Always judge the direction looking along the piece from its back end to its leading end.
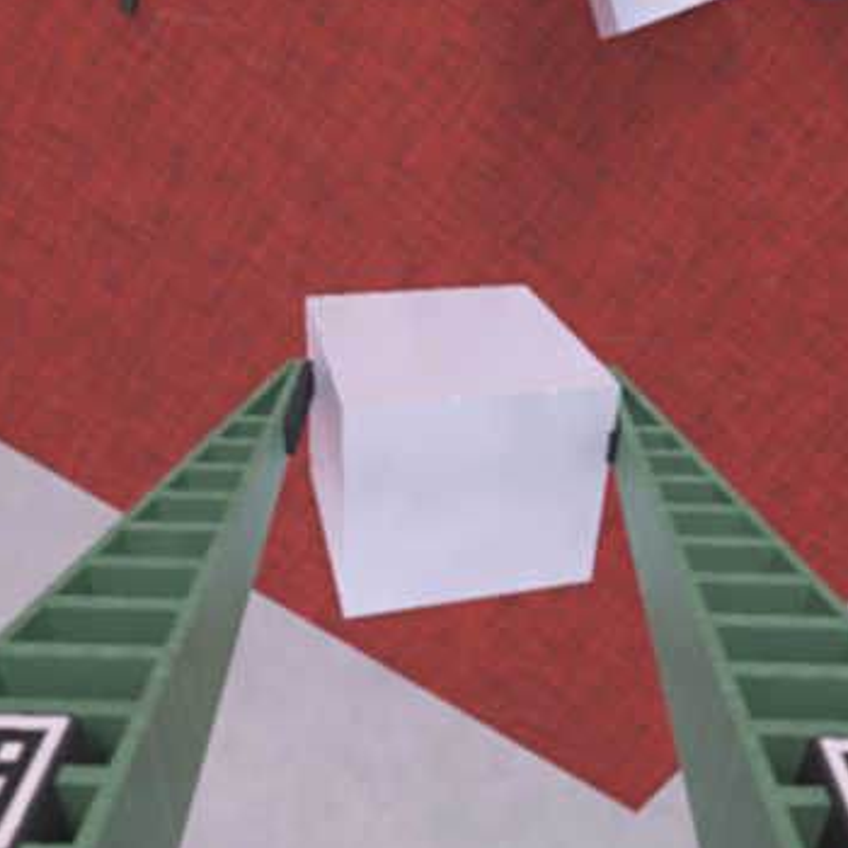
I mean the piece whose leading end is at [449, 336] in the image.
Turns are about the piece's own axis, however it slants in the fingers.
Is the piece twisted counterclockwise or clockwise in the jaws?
Clockwise

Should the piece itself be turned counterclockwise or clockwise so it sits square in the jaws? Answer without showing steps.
Counterclockwise
